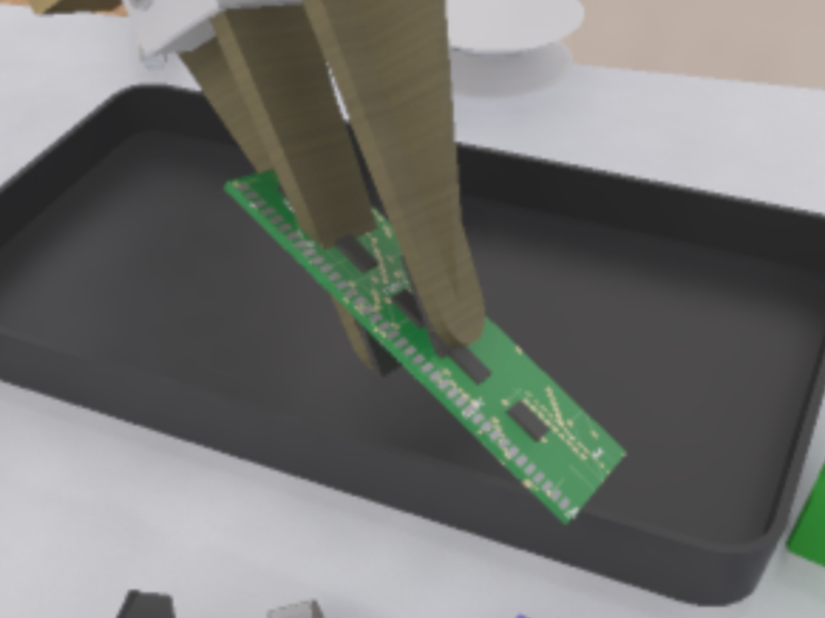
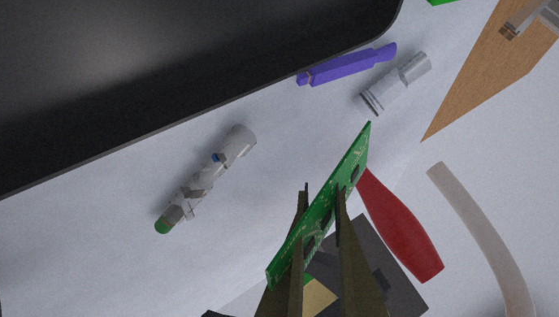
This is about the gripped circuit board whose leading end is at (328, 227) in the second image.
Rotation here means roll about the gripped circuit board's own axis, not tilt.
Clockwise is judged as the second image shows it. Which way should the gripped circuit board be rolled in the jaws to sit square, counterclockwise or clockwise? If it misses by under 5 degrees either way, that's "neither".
counterclockwise

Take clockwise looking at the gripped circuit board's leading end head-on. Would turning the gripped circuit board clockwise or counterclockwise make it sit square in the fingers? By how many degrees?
29 degrees clockwise

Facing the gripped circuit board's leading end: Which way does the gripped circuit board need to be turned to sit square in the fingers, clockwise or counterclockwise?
clockwise

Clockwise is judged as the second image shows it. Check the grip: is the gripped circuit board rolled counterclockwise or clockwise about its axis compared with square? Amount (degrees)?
29 degrees clockwise
